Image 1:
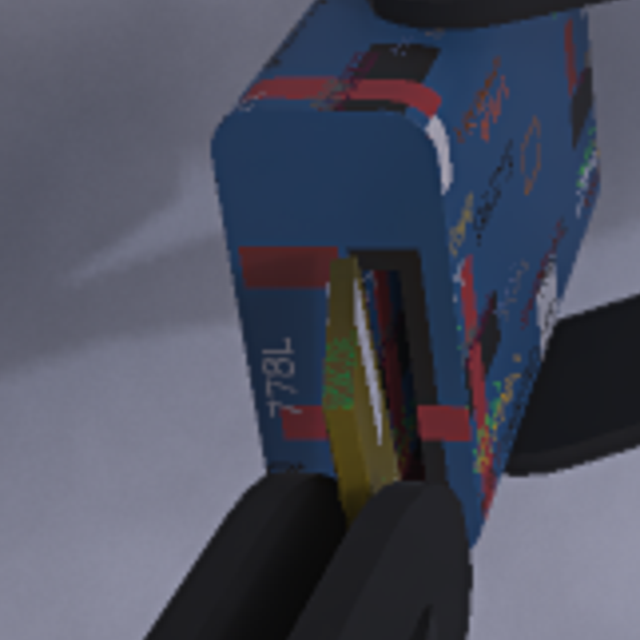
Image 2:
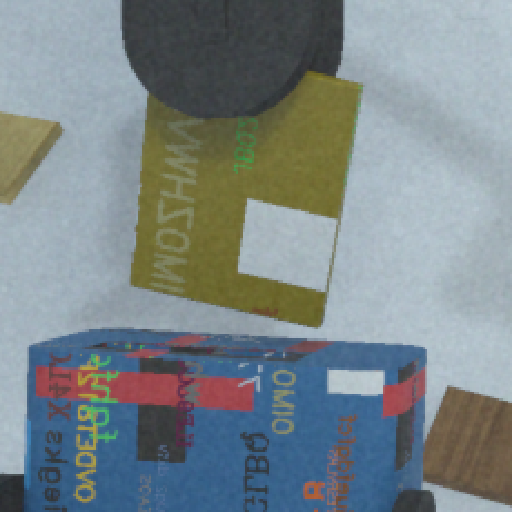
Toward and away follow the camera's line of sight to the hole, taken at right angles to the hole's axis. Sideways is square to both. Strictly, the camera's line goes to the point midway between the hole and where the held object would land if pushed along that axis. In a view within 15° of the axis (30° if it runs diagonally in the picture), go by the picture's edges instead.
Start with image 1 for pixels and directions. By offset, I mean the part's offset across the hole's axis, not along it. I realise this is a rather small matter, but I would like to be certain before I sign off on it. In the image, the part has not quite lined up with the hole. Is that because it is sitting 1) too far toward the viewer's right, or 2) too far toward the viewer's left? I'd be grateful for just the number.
2
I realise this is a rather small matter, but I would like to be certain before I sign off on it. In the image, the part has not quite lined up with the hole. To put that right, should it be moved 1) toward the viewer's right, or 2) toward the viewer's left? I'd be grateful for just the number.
1
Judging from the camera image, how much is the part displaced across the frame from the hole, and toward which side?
2.2 mm toward the left
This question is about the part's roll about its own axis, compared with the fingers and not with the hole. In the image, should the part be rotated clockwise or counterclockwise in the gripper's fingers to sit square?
clockwise
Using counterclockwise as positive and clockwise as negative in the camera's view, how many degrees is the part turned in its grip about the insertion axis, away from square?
+9.3°
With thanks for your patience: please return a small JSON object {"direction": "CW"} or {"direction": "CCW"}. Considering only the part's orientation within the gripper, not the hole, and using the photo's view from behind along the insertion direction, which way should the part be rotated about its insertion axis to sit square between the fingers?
{"direction": "CW"}
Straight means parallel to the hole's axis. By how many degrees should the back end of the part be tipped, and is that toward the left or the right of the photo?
9.8°, toward the left.
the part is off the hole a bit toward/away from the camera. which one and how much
toward, 3.9 mm
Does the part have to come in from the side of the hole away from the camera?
No
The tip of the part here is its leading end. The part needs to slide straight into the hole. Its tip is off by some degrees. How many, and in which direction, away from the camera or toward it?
19.6 degrees, away from the camera.
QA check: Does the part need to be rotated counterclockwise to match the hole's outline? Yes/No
No
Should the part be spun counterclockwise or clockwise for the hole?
Clockwise
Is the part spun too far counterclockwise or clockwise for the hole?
Counterclockwise
